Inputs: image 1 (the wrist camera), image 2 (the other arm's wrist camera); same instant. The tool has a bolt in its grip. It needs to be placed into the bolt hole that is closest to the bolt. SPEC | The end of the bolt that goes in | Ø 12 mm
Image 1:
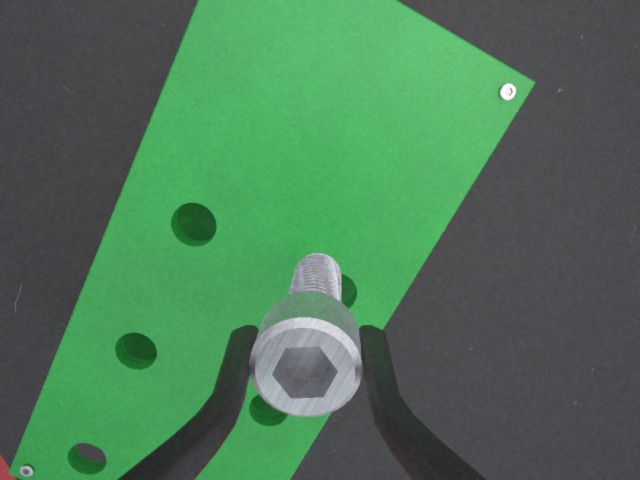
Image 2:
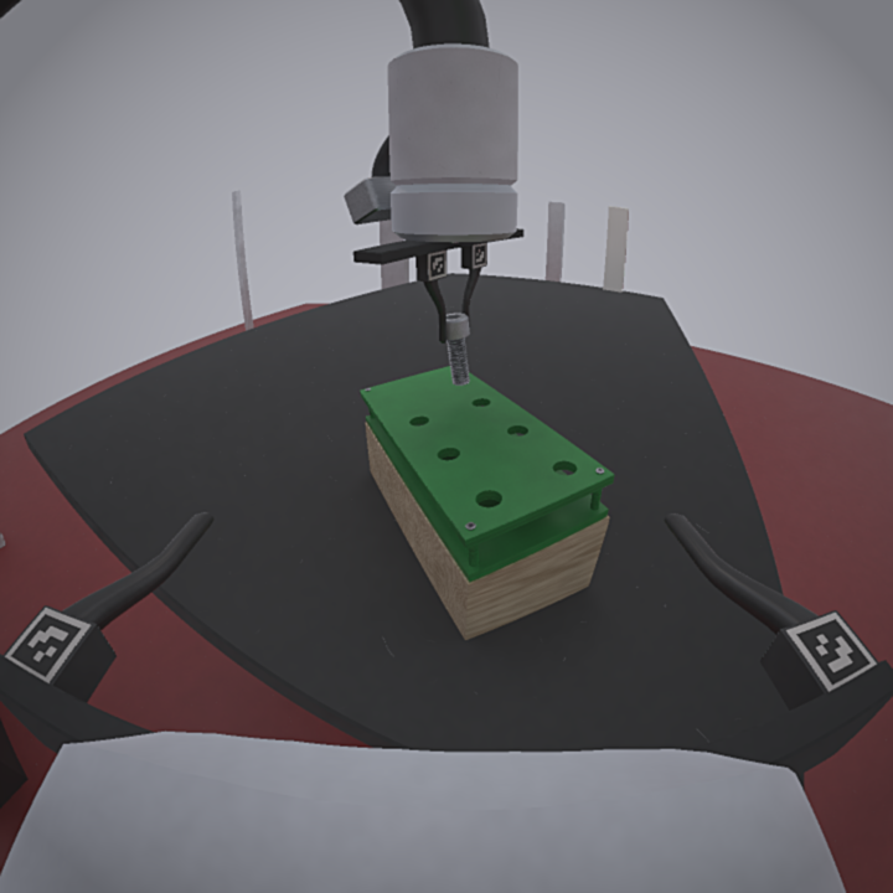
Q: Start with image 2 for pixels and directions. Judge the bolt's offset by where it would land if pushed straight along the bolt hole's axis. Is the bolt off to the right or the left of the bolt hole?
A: It's off to the left.

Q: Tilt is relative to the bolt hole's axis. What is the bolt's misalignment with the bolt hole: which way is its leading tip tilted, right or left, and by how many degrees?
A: Right, 2 degrees

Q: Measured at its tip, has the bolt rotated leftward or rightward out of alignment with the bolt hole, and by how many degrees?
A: Rightward, 2°

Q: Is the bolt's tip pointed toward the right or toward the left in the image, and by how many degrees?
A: Toward the right, 2°

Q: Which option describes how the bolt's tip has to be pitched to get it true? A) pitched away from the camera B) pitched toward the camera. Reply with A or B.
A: B

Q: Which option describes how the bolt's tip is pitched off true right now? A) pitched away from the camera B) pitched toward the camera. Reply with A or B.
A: A

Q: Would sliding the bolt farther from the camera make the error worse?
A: Yes

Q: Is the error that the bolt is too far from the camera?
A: Yes

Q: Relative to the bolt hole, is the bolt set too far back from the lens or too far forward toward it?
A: Too far back from the lens, 3 mm.
